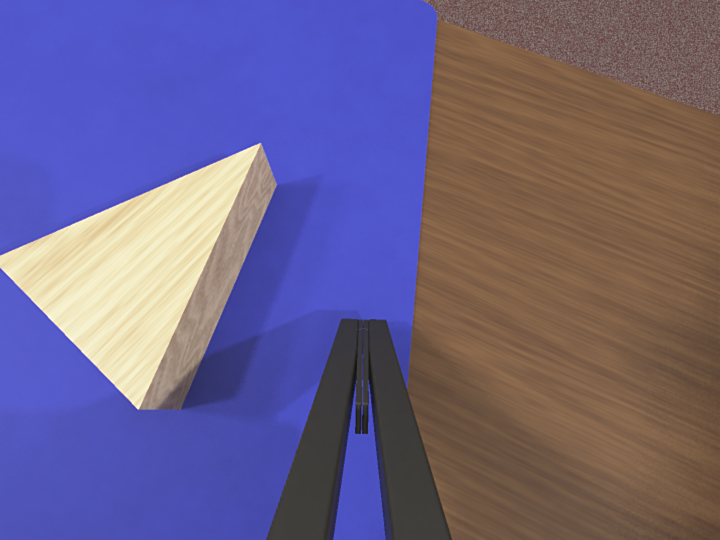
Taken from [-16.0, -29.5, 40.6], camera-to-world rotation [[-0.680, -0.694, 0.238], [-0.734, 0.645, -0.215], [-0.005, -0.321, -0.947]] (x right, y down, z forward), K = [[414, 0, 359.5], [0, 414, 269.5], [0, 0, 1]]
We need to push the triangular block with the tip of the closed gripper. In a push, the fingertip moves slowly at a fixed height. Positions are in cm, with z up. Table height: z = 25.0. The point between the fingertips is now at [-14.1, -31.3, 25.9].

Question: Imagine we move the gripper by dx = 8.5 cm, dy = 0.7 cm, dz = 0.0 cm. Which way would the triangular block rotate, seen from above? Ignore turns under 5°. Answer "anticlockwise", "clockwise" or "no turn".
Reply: anticlockwise

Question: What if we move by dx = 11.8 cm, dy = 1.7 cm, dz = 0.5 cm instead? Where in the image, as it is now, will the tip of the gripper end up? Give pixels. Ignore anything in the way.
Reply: [135, 145]

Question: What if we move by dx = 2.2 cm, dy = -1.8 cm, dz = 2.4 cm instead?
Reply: [358, 234]
